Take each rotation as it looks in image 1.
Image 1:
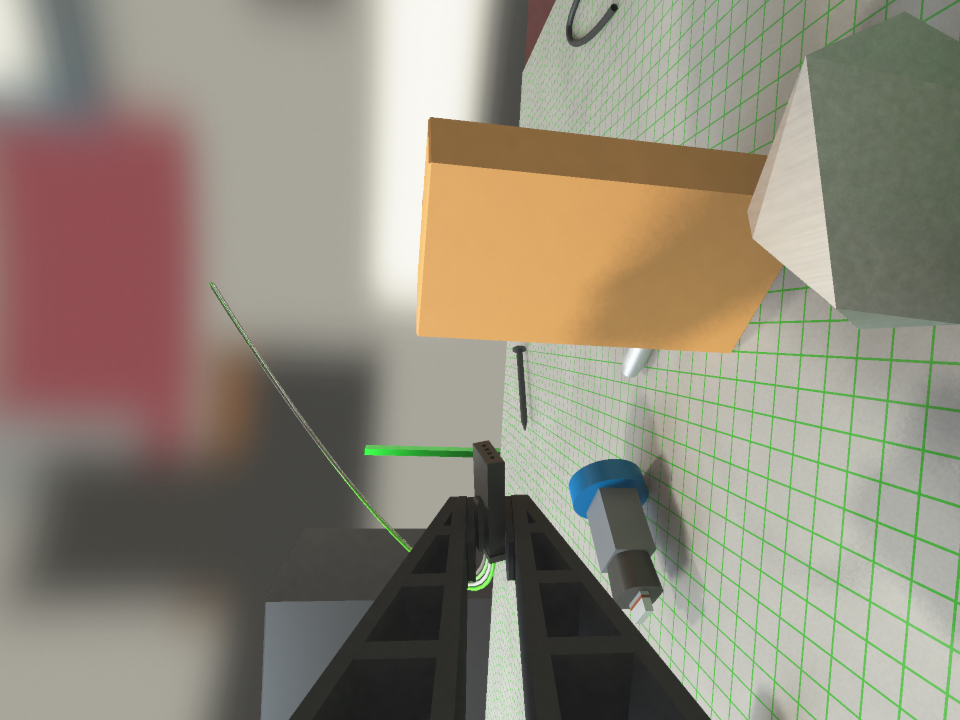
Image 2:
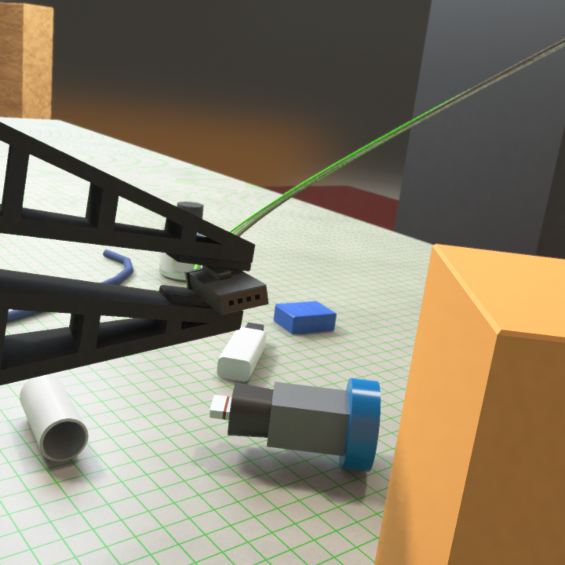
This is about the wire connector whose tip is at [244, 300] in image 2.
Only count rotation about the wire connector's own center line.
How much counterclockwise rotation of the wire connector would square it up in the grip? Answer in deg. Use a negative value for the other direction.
-19

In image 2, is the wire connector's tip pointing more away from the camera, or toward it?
Toward
